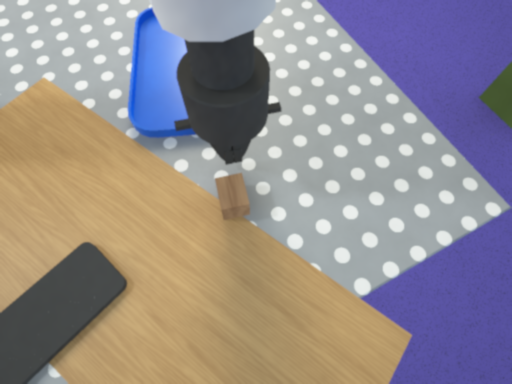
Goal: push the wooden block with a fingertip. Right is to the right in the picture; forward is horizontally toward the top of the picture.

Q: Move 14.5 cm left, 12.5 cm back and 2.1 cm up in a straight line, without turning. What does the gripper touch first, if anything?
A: Nothing
